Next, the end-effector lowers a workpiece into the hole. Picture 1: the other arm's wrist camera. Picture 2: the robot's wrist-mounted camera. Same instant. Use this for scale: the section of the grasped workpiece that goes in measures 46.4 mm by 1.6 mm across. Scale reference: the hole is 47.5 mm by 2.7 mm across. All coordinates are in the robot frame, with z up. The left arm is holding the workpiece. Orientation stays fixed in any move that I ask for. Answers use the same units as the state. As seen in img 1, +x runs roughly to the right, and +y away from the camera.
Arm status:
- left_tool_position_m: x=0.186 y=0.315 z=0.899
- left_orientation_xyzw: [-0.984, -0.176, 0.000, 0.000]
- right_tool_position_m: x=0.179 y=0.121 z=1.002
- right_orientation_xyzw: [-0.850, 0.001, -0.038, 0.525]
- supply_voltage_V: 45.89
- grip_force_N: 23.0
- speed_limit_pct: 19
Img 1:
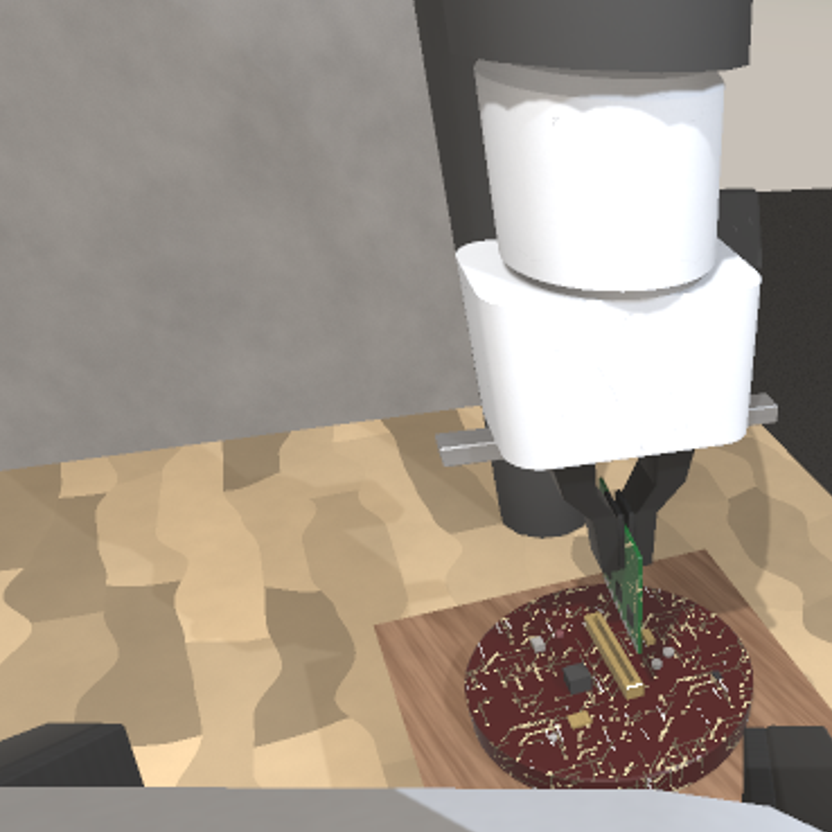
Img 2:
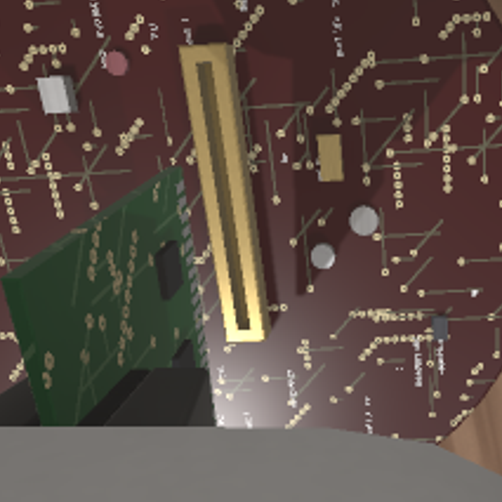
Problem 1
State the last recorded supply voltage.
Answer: 45.89 V
